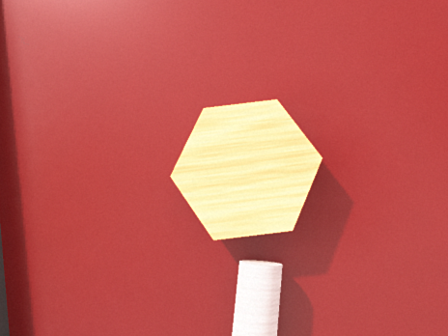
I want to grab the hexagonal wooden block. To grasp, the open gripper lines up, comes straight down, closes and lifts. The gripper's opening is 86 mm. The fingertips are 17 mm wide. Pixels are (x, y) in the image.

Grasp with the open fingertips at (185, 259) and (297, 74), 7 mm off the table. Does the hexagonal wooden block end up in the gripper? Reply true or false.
true
